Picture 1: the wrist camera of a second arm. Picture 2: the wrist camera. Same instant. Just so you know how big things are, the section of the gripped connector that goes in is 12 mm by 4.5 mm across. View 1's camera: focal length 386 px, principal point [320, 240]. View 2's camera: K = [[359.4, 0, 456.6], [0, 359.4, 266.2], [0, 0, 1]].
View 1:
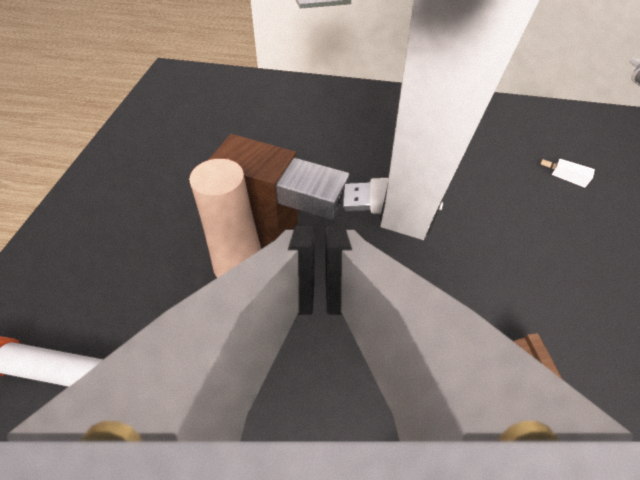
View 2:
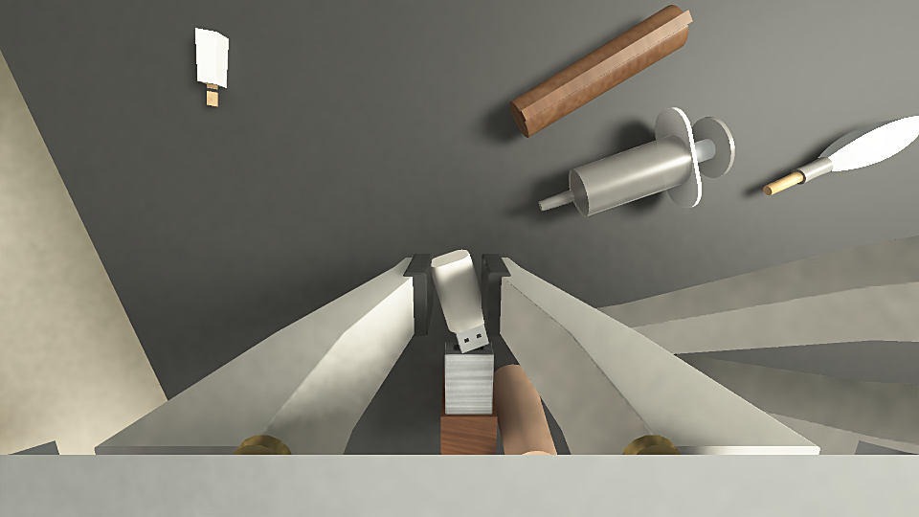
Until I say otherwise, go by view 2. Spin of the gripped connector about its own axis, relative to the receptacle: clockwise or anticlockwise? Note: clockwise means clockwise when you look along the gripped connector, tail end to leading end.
anticlockwise
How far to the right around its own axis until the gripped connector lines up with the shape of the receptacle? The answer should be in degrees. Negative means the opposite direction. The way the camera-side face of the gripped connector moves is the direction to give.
-13
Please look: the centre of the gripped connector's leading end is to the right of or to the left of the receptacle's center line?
right
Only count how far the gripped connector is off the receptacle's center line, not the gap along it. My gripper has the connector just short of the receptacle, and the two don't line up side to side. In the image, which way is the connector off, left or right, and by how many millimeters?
Right, 2 mm
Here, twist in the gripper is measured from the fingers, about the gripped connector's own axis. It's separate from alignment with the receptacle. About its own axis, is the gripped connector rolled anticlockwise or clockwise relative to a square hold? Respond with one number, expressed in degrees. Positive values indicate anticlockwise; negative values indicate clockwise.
14
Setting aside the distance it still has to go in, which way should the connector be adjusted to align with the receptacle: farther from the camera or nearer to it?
Farther
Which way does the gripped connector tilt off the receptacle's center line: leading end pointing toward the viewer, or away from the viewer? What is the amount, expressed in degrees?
away, 13 degrees
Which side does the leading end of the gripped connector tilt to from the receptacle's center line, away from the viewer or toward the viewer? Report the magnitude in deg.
away, 13 degrees
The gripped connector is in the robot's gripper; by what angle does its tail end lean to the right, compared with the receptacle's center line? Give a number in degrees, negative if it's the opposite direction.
-13
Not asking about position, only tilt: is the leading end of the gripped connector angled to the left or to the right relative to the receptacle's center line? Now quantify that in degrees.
right, 13 degrees
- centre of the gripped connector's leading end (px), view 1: [344, 197]
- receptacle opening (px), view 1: [341, 196]
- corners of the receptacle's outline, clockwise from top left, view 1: [346, 184], [345, 191], [336, 209], [337, 202]
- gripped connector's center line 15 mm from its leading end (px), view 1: [377, 195]
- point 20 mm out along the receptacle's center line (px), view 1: [383, 209]
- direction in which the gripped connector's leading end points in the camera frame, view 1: [-0.97, 0.02, 0.22]
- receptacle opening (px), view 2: [468, 347]
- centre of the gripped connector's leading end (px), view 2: [474, 345]
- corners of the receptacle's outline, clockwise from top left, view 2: [454, 344], [482, 344], [483, 350], [454, 350]
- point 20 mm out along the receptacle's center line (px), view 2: [469, 303]
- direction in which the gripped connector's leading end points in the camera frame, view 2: [0.24, 0.87, 0.44]
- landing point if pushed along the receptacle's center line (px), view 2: [474, 350]
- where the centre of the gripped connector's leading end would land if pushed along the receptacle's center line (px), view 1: [340, 196]
